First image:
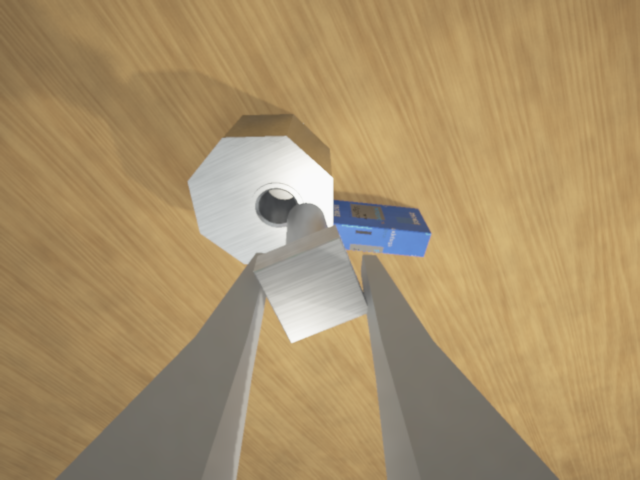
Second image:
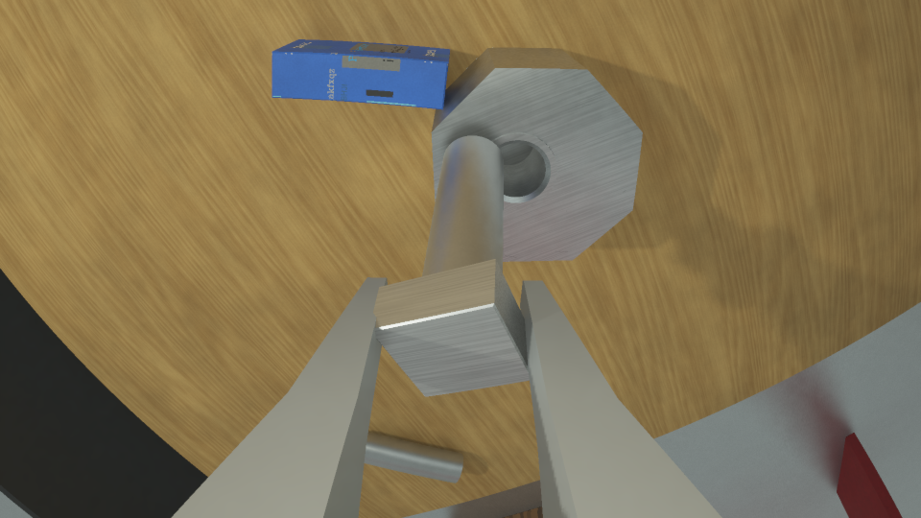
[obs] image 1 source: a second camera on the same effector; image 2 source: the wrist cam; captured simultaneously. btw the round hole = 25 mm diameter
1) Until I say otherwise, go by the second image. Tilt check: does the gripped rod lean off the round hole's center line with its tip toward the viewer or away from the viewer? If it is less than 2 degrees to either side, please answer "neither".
toward

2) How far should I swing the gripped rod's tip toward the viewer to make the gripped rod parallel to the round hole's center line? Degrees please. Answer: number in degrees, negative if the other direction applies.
-11

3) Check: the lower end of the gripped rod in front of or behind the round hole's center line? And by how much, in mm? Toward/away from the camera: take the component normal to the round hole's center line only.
in front, 10 mm

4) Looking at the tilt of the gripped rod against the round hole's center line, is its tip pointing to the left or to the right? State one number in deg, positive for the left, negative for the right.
-6
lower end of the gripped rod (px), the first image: (306, 221)
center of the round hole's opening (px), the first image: (277, 208)
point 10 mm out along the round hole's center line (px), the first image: (275, 215)
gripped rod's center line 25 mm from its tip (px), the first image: (307, 233)
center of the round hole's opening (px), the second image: (517, 172)
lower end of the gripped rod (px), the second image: (473, 161)
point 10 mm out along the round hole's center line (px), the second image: (519, 181)
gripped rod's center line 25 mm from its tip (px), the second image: (469, 198)
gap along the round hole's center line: 5 mm
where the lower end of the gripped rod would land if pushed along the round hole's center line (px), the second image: (473, 157)
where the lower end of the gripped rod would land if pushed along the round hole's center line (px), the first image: (306, 217)

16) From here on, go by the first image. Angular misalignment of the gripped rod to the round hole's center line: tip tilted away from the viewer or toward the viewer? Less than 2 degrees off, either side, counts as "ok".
away

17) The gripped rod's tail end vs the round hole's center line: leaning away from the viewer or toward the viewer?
toward

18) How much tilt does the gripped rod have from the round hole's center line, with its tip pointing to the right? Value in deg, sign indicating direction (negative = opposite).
-2

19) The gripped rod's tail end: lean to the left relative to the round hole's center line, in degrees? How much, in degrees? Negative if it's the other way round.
-2
